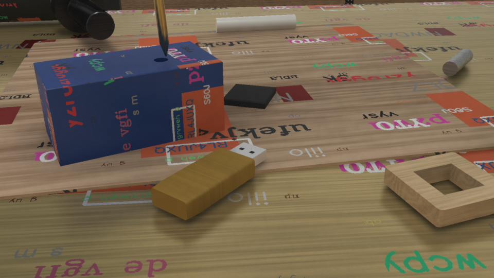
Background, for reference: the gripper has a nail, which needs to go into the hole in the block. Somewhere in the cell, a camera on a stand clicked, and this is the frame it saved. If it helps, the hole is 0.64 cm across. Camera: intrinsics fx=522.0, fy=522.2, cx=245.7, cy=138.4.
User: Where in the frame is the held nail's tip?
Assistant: (166, 56)
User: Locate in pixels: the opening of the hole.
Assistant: (160, 59)
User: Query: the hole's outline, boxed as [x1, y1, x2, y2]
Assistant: [153, 57, 168, 61]
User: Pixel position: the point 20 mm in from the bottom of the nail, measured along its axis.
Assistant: (160, 12)
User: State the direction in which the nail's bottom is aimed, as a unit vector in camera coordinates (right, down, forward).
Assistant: [0.04, 0.84, 0.55]
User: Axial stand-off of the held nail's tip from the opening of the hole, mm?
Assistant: 1.4 mm
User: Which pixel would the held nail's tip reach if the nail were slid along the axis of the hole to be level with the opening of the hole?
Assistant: (166, 59)
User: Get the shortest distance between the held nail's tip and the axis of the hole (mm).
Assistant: 2.4 mm
